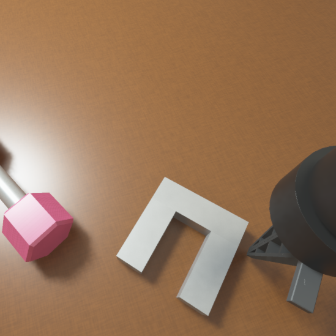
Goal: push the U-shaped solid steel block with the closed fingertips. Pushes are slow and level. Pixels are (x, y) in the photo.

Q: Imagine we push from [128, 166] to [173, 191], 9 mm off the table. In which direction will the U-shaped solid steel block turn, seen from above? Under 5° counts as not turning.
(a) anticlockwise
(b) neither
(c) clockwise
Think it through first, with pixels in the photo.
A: In the photo, it goes mostly right.
The center of mass is at [184, 235].
The push's line passes above the center of mass.
Pushing right, above the center of mass, turns it clockwise.
Answer: c
